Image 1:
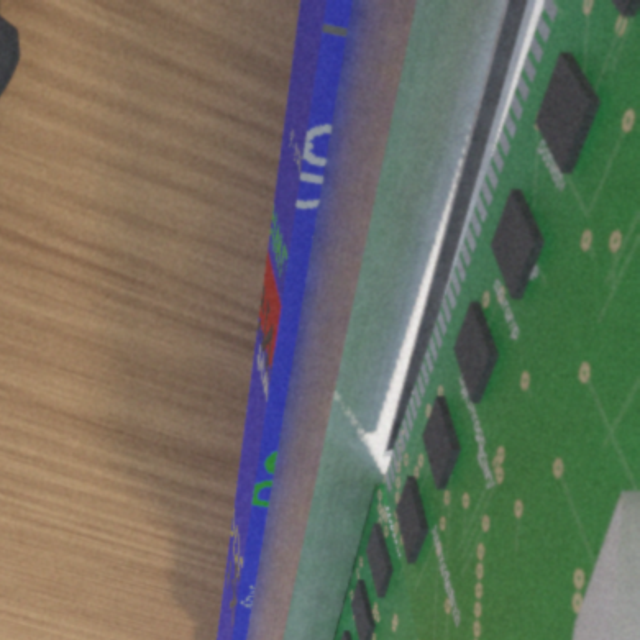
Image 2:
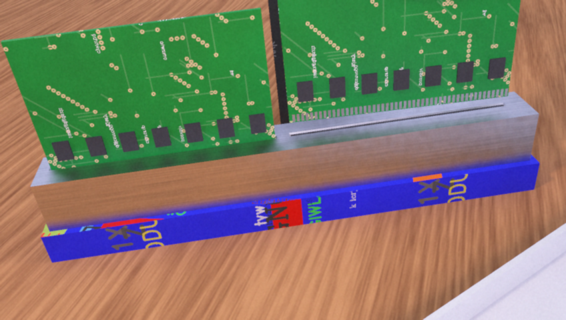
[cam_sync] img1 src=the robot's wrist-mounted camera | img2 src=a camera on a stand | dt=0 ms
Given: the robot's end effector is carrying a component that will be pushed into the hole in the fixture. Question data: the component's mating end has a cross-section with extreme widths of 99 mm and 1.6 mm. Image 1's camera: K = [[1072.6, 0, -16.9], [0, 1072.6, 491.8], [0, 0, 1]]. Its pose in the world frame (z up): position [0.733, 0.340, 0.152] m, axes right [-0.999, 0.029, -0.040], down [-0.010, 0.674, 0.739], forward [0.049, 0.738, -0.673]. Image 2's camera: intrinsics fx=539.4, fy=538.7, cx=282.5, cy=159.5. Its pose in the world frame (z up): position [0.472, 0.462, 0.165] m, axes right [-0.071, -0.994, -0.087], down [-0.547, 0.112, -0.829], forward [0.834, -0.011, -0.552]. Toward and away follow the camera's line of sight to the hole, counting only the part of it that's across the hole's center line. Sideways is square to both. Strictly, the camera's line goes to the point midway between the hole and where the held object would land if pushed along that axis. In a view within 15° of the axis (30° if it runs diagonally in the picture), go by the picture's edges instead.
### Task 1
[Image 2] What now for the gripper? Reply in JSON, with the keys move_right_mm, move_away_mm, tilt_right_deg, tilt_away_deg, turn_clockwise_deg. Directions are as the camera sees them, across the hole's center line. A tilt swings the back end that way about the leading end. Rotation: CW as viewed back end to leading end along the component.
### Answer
{"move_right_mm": 0.1, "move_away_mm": 0.0, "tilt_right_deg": 1, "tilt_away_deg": -2, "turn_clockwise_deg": -2}

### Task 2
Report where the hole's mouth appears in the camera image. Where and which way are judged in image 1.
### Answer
(480, 143)

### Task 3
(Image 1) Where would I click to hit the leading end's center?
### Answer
(494, 169)

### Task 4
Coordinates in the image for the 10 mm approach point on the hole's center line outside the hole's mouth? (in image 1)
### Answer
(506, 192)

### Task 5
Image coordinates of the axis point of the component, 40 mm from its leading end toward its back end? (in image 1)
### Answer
(605, 425)

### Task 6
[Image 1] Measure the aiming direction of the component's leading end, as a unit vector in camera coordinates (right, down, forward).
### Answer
[0.08, -0.74, 0.67]

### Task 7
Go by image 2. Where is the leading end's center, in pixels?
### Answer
(398, 108)

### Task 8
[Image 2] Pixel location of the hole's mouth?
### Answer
(398, 119)

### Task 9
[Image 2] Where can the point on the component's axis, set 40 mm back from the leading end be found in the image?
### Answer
(400, 21)

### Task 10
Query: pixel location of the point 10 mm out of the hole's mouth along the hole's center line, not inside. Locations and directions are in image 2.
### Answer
(399, 99)

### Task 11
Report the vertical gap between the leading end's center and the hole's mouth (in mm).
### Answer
5.3 mm

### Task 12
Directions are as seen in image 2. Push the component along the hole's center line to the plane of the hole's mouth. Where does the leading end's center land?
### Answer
(398, 119)

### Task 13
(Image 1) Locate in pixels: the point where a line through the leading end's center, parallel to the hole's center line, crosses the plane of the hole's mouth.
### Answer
(480, 144)
